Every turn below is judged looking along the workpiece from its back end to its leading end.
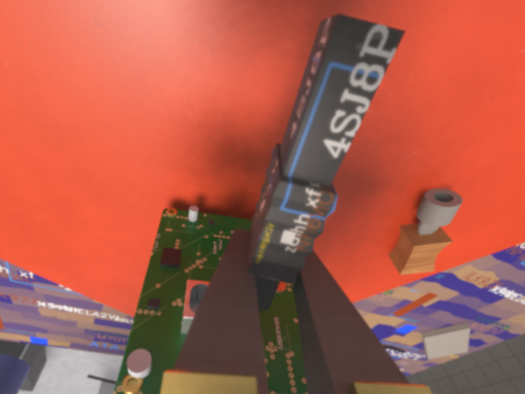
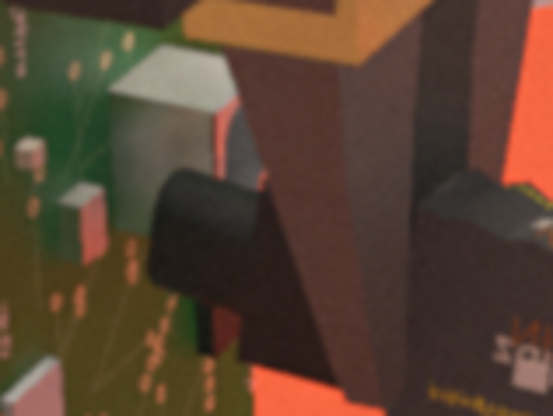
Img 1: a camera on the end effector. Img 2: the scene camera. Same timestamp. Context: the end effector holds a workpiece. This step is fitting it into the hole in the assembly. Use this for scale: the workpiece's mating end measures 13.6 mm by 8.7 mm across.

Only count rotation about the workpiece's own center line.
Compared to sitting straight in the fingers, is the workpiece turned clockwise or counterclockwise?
Clockwise

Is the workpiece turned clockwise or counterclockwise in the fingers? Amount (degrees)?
Clockwise, 8 degrees
